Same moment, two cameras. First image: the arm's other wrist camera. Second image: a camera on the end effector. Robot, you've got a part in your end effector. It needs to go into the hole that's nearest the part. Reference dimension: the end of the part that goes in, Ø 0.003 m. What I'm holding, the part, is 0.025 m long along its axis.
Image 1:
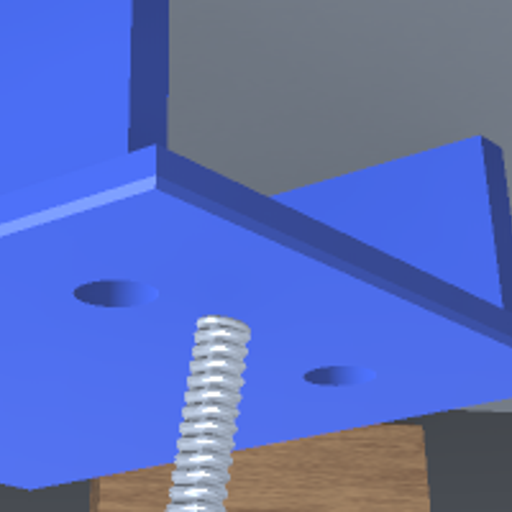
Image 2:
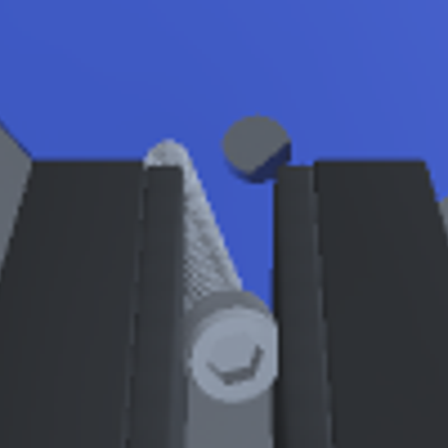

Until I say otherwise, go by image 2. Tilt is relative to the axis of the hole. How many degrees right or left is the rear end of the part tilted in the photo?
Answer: 9.8° right.
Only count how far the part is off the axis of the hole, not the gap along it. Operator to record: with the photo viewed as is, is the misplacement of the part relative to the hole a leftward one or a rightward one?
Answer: Leftward
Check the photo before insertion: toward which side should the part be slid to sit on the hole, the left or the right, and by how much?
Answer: The right, 5.7 mm
